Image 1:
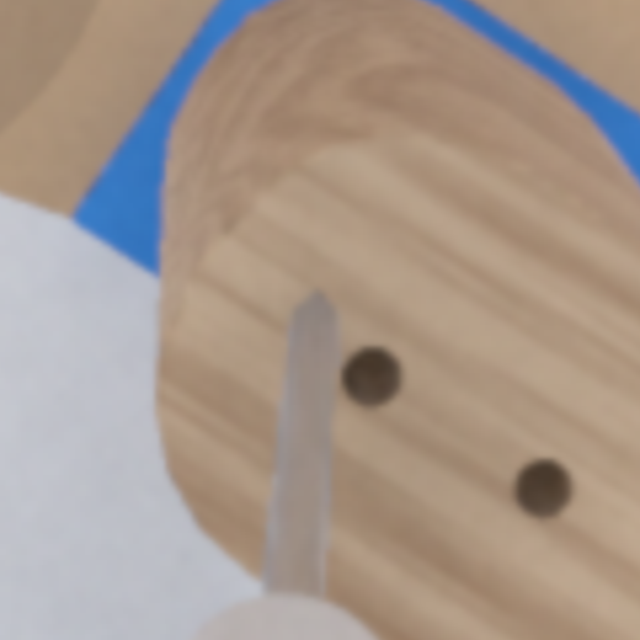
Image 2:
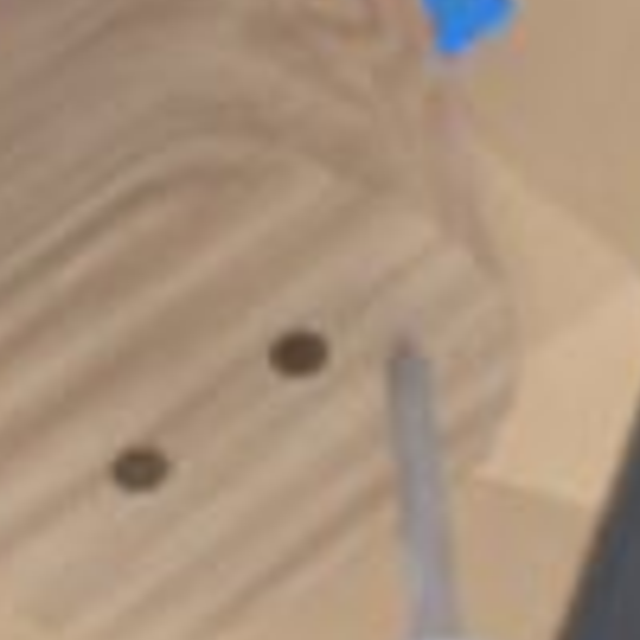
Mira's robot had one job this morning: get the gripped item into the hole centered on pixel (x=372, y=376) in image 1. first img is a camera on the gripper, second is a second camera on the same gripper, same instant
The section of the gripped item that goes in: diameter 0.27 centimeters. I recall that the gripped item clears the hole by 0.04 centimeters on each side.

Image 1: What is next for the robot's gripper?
Swing the gripped item's rear end 6 deg right and 5 deg to the near side, pivoting on its leading end. Move the gripped item 2.0 mm right and 5.7 mm to the far side. Then slide it straight in.

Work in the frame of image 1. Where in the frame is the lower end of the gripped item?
[317, 292]

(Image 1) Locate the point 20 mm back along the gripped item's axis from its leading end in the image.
[303, 460]

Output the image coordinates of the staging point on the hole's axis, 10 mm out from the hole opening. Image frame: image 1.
[386, 440]

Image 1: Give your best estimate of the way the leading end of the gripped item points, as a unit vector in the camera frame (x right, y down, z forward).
[-0.01, -0.14, 0.99]

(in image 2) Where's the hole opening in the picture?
[299, 354]

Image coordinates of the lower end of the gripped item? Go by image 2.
[403, 336]

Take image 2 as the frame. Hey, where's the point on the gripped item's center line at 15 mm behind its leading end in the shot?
[417, 459]

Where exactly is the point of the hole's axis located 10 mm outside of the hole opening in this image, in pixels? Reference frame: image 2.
[317, 451]

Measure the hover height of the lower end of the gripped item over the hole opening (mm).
1.1

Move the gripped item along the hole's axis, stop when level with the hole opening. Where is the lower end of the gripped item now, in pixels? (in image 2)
[401, 326]

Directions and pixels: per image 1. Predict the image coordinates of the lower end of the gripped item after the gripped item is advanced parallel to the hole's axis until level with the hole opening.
[316, 286]

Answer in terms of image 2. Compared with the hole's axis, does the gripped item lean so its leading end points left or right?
Right

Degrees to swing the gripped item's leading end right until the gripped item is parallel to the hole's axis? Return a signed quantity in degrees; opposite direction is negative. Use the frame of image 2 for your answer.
-3
